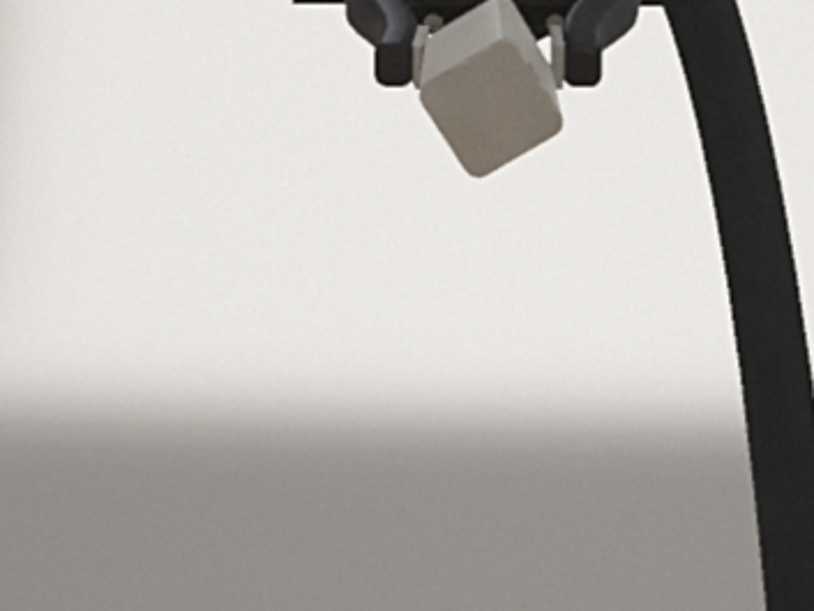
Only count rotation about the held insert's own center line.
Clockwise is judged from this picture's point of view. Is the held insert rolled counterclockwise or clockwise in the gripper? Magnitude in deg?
31 deg counterclockwise
